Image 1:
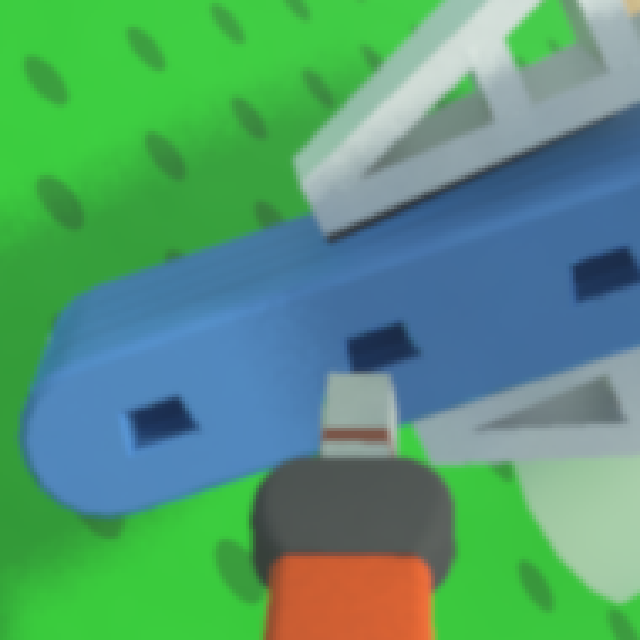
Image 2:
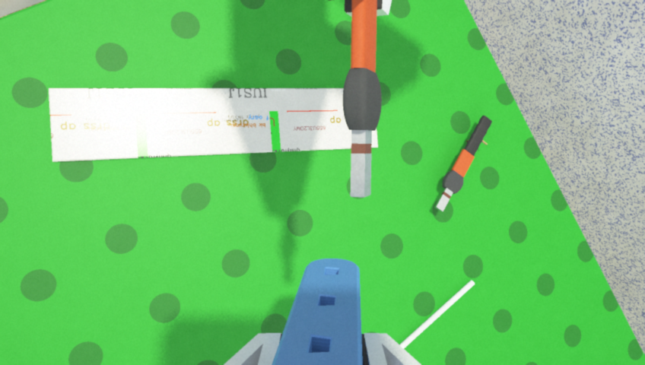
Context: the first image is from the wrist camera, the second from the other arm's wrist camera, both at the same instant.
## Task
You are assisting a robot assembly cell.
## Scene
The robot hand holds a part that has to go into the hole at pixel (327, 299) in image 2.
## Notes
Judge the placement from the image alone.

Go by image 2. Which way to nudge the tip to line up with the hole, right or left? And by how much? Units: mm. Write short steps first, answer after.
Tip at [361, 195], hole at [327, 299]
Gap along the axis ≈ 22.5 mm
Pushed straight in, it lands at [359, 301]
Its miss has a component of 32.1 px right
Scale that way ≈ 4.75 px/mm
Offset = 32.1 / 4.75 = 6.8 mm
=> 6.8 mm left
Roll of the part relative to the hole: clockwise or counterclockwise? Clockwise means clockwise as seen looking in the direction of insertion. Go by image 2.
Clockwise
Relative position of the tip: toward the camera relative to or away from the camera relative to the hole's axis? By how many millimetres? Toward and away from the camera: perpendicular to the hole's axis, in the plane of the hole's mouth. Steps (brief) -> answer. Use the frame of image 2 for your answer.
Image 2: tip at [361, 195], hole at [327, 299]
Image 1: tip at [359, 390], hole at [379, 350]
Let g be the gap along the axis, d the offset away from image 2's camera, and s the offset to the right in image 2
s ≈ 6.8 mm
In image 2 it looks 20.6 mm out along the axis: 0.93 g + 0.38 d - 0.01 s = 20.6
In image 1 it looks -1.5 mm across the axis (right is positive): -0.95 d - 0.3 s = -1.5
Solving: g = 22.5 mm, d = -0.6 mm
=> 0.6 mm toward
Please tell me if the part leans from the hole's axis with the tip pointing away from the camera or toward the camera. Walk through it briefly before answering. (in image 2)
Tip at [361, 195]
30 mm back along its center line: [364, 44]
If it were straight, that would be at [363, 43]
The difference has a component of 0.9 px away from the camera
At about 0.97 px/mm, that's 0.9 / 0.97 = 0.9 mm
Its rear end leans asin(0.9 / 30) = 2° that way, so its tip points toward the camera
=> Toward
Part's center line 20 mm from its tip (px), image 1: [352, 535]
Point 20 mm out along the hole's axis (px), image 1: [385, 462]
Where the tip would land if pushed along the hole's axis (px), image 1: [355, 273]
